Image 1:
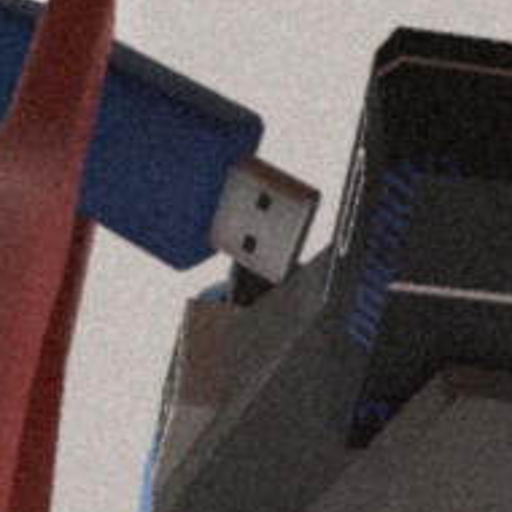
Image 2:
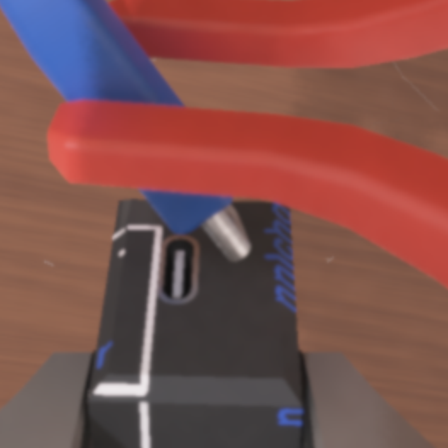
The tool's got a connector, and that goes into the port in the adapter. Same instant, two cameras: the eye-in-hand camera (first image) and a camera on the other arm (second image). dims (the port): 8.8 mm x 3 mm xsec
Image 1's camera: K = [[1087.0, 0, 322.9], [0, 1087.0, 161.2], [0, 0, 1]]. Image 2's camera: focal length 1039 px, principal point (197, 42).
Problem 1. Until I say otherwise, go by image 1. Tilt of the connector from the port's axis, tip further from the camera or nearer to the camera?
Nearer
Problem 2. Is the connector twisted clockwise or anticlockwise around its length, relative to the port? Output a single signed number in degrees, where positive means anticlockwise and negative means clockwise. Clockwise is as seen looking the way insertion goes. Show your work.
Across its tip, its midline runs from (284, 285) to (319, 192)
Matched to the port, that would run from (291, 279) to (312, 197)
So it's rolled about 15° anticlockwise
Answer: 15
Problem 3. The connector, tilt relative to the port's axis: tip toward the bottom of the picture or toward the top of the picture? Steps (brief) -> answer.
Tip at (301, 239)
20 mm back along its center line: (93, 122)
If it were straight, that would be at (27, 207)
The difference has a component of 94.5 px toward the top of the picture
At about 13.18 px/mm, that's 94.5 / 13.18 = 7.2 mm
Its rear end leans asin(7.2 / 20) = 21° that way, so its tip points toward the bottom of the picture
Answer: Down
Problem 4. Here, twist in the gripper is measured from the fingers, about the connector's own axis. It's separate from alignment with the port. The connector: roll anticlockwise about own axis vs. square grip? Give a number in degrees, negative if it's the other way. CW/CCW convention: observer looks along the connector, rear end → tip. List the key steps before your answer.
Across its tip, its midline runs from (284, 285) to (319, 192)
Square in the fingers, that would run from (294, 277) to (310, 199)
So it's rolled about 20° anticlockwise
Answer: 20
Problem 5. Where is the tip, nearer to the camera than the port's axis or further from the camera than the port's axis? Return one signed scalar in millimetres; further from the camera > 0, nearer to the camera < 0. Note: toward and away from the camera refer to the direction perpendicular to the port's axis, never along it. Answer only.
-4.5
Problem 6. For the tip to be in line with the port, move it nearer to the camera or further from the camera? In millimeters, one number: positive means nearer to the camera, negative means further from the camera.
-4.5
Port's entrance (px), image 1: (352, 202)
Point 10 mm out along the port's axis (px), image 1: (226, 187)
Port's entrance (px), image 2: (178, 268)
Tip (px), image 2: (233, 236)
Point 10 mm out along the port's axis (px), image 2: (177, 191)
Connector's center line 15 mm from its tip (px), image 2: (149, 128)
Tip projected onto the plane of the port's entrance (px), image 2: (233, 267)
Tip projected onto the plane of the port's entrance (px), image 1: (356, 246)
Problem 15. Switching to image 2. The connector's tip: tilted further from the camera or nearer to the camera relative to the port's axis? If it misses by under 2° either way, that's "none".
Nearer
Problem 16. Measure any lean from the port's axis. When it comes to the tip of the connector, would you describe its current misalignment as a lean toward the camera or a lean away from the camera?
Toward
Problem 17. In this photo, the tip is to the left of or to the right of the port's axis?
Right
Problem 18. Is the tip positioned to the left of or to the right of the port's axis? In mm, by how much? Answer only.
Right, 5.5 mm
